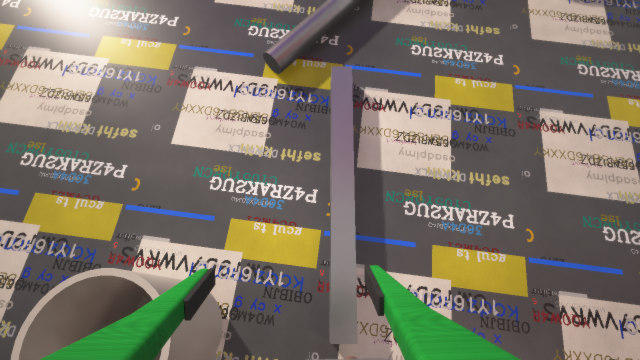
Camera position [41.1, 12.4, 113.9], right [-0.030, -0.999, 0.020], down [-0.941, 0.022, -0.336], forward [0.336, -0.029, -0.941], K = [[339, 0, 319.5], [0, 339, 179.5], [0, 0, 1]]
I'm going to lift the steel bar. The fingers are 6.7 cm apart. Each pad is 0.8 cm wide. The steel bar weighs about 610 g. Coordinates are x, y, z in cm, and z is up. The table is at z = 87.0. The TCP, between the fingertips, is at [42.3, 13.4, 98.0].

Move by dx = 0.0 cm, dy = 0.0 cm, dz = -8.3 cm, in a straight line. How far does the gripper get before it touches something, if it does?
About 6.5 cm

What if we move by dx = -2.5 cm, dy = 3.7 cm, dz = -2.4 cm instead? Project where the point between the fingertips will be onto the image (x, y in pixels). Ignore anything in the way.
[217, 333]

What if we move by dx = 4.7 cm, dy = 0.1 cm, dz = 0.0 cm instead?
[287, 176]

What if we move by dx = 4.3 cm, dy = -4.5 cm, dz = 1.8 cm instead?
[389, 170]

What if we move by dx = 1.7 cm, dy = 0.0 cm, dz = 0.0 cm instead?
[290, 236]
